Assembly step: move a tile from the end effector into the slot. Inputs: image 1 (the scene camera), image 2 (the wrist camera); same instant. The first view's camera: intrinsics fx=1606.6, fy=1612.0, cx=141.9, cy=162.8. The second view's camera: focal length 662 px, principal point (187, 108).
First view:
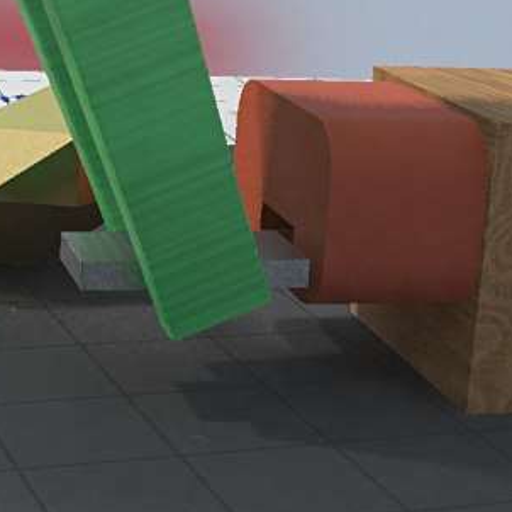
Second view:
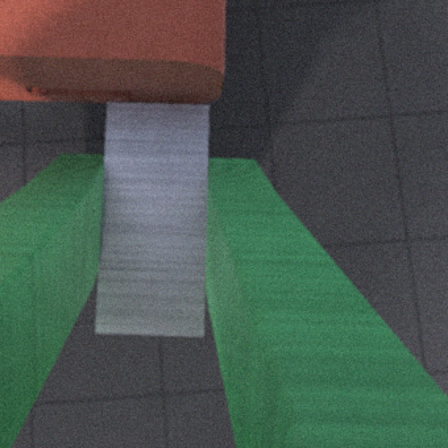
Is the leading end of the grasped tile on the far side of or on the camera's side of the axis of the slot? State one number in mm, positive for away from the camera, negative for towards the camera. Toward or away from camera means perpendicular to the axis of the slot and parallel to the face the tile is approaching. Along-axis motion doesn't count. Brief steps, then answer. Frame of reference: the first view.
The first view: tip at (292, 258), slot at (276, 228)
The second view: tip at (158, 105), slot at (80, 92)
Let g be the gap along the axis, d the offset away from the first view's camera, and s the offset downward in the first view
s ≈ 5.7 mm
In the first view it looks -2.9 mm out along the axis: 0.95 g + 0.32 d = -2.9
In the second view it looks 15.2 mm across the axis (right is positive): -0.9 d + 0.44 s = 15.2
Solving: g = 1.7 mm, d = -14.1 mm
Answer: -14.1
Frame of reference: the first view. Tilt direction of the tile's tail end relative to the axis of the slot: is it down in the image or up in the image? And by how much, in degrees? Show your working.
Tip at (292, 258)
30 mm back along its center line: (136, 259)
If it were straight, that would be at (136, 259)
The difference has a component of 0.3 px down in the image
At about 5.52 px/mm, that's 0.3 / 5.52 = 0.1 mm
Its tail end leans asin(0.1 / 30) = 0° that way
Answer: 0°
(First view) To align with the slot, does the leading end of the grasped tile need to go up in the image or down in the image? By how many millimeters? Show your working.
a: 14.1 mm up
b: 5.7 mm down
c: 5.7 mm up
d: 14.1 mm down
Tip at (292, 258), slot at (276, 228)
Gap along the axis ≈ 1.7 mm
Pushed straight in, it lands at (301, 258)
Its miss has a component of 29.8 px down in the image
Scale that way ≈ 5.26 px/mm
Offset = 29.8 / 5.26 = 5.7 mm
Answer: c
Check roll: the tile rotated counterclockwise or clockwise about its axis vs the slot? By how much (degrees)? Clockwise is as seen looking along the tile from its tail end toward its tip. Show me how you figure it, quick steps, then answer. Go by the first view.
Across its tip, its midline runs from (291, 271) to (293, 244)
Matched to the slot, that would run from (291, 271) to (293, 244)
So it's rolled about 0°
Answer: 0°
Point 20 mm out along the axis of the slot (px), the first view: (177, 228)
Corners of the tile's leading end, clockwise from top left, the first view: (277, 230), (310, 259), (308, 287), (275, 256)
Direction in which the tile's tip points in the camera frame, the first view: [0.97, 0.01, 0.24]
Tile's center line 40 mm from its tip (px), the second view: (150, 320)
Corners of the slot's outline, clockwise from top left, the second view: (23, 87), (131, 90), (134, 97), (31, 94)
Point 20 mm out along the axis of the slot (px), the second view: (73, 197)
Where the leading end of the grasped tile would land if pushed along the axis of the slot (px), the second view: (159, 96)
